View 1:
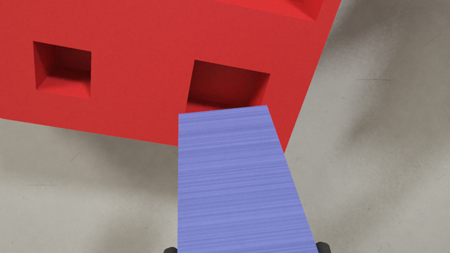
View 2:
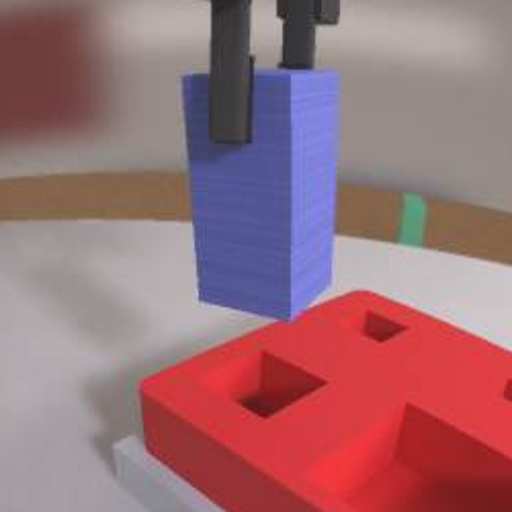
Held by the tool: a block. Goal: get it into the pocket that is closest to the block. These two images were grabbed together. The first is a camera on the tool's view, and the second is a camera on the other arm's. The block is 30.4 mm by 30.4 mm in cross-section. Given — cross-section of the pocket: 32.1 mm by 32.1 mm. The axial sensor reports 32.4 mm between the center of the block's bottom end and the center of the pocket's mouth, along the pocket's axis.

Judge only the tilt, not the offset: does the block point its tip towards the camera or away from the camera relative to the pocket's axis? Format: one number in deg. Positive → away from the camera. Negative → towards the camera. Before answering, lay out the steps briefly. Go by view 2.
If it were straight, the block would be seen about 68° from end-on
It's seen about 64° from end-on
Its rear end leans 68 - 64 = 4° towards the camera, so its tip points away from the camera
=> 4

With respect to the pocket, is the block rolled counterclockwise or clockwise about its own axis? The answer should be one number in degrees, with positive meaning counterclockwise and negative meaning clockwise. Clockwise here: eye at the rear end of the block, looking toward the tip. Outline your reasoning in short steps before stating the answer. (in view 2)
Across its tip, its midline runs from (225, 282) to (312, 302)
Matched to the pocket, that would run from (233, 278) to (304, 307)
So it's rolled about 15° counterclockwise
=> 15

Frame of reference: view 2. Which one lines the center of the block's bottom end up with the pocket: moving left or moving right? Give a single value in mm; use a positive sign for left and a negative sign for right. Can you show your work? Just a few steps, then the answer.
Tip at (267, 291), pocket at (262, 380)
Gap along the axis ≈ 32.4 mm
Pushed straight in, it lands at (262, 379)
Its miss has a component of 0.2 px right
Scale that way ≈ 2.94 px/mm
Offset = 0.2 / 2.94 = 0.1 mm
=> 0.1

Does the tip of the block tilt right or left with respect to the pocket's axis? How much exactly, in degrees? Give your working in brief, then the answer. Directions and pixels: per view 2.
Tip at (267, 291)
50 mm back along its center line: (264, 132)
If it were straight, that would be at (273, 131)
The difference has a component of 8.9 px left
At about 3.67 px/mm, that's 8.9 / 3.67 = 2.4 mm
Its rear end leans asin(2.4 / 50) = 3° that way, so its tip points right
=> right, 3 deg

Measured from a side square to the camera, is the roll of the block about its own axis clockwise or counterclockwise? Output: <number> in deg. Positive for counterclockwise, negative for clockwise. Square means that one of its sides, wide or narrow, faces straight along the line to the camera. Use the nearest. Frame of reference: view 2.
-28
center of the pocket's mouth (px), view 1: (225, 99)
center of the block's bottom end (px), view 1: (225, 144)
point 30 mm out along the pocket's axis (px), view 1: (226, 140)
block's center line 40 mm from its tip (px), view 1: (238, 230)
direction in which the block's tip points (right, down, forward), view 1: [-0.09, -0.56, 0.82]
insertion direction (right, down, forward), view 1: [-0.02, -0.56, 0.83]
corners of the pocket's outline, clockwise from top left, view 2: (195, 379), (261, 348), (328, 382), (264, 419)
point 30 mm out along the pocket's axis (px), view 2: (266, 299)
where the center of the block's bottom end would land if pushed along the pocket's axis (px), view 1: (224, 100)

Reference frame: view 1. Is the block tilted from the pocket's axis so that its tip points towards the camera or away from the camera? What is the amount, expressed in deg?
towards, 1 deg
